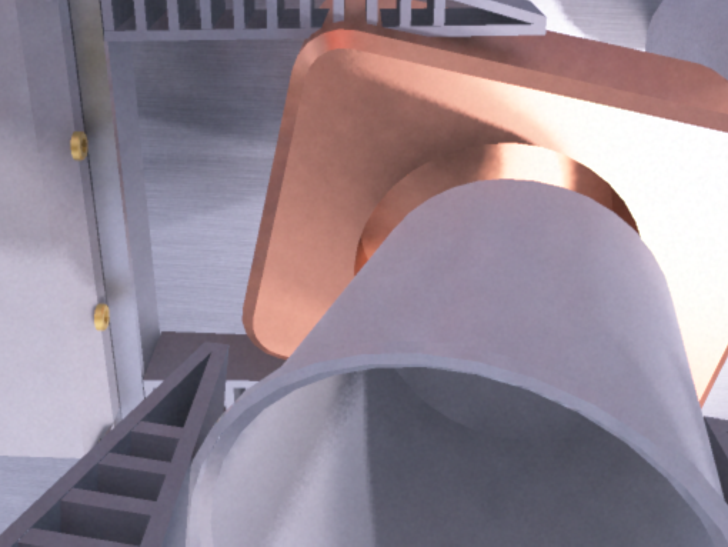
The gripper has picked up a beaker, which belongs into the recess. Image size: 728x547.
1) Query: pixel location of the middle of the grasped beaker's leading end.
(513, 317)
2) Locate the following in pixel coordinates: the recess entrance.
(495, 277)
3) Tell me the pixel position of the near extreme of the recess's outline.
(465, 148)
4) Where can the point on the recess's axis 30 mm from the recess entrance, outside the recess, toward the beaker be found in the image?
(519, 382)
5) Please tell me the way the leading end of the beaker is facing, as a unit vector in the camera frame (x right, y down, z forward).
[0.35, -0.36, 0.87]
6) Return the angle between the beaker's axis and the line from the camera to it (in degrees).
29.0
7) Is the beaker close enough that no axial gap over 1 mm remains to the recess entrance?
No
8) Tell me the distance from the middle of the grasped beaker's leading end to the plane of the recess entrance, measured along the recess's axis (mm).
17
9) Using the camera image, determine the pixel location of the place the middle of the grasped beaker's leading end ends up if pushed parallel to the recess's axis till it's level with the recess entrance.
(500, 266)
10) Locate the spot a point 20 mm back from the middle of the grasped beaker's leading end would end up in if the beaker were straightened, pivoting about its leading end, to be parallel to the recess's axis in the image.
(532, 398)
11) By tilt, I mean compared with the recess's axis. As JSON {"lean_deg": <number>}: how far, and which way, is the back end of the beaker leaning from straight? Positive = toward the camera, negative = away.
{"lean_deg": 5.2}
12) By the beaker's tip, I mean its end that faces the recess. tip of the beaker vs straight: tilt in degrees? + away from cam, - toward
+5.2°
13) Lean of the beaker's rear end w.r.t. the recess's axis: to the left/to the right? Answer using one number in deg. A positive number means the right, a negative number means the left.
-12.5
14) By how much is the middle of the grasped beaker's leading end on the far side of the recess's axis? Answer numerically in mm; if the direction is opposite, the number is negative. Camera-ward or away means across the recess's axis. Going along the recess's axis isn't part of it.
-2
